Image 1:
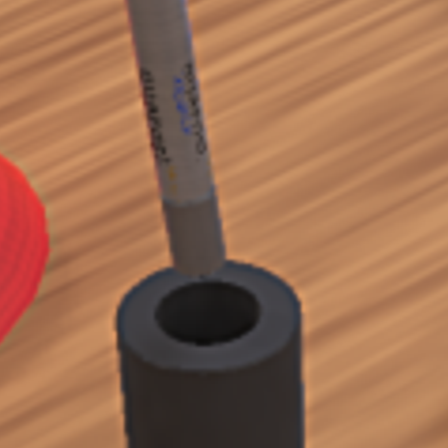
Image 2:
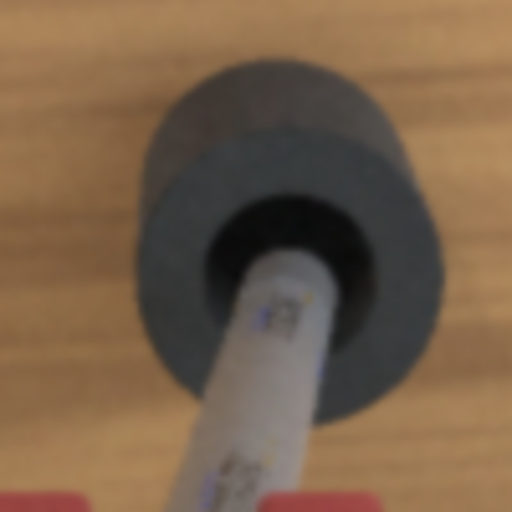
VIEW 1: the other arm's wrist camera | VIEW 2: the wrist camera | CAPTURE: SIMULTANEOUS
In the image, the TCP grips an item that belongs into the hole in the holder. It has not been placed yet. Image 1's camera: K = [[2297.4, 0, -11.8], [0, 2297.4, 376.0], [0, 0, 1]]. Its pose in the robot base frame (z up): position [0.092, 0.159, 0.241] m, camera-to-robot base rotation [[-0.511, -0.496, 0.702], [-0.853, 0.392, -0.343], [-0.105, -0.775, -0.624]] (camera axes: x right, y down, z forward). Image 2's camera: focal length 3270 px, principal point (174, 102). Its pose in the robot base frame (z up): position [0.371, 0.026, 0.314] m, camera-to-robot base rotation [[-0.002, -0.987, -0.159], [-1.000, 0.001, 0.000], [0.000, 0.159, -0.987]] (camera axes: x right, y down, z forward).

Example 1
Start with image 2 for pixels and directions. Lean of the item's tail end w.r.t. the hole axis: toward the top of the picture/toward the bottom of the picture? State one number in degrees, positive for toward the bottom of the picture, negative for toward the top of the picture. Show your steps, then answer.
Leading end at (289, 293)
50 mm back along its center line: (250, 435)
If it were straight, that would be at (314, 452)
The difference has a component of 16.3 px toward the top of the picture
At about 14.28 px/mm, that's 16.3 / 14.28 = 1.1 mm
Its tail end leans asin(1.1 / 50) = 1° that way, so its leading end points toward the bottom of the picture
Final answer: -1
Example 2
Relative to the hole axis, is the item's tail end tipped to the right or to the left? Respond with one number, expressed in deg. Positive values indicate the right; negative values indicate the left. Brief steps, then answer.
Leading end at (289, 293)
50 mm back along its center line: (250, 435)
If it were straight, that would be at (314, 452)
The difference has a component of 64.7 px to the left
At about 14.71 px/mm, that's 64.7 / 14.71 = 4.4 mm
Its tail end leans asin(4.4 / 50) = 5° that way, so its leading end points to the right
Final answer: -5
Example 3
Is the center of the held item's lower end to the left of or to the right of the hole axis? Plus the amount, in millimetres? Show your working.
Leading end at (289, 293), hole at (290, 280)
Gap along the axis ≈ 8.4 mm
Pushed straight in, it lands at (285, 272)
Its miss has a component of 4.2 px to the left
Scale that way ≈ 11.68 px/mm
Offset = 4.2 / 11.68 = 0.4 mm
Final answer: Left, 0.4 mm
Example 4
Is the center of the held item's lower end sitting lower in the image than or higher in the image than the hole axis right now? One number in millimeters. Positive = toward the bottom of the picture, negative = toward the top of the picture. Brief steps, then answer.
Leading end at (289, 293), hole at (290, 280)
Gap along the axis ≈ 8.4 mm
Pushed straight in, it lands at (285, 272)
Its miss has a component of 7.7 px toward the top of the picture
Scale that way ≈ 11.43 px/mm
Offset = 7.7 / 11.43 = 0.7 mm
Final answer: -0.7
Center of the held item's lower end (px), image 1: (200, 264)
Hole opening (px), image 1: (207, 312)
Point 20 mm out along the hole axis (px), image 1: (201, 197)
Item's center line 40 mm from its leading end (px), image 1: (159, 23)
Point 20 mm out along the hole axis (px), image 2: (298, 333)
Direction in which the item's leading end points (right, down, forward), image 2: [0.09, -0.14, 0.99]
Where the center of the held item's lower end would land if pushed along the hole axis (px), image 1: (203, 311)
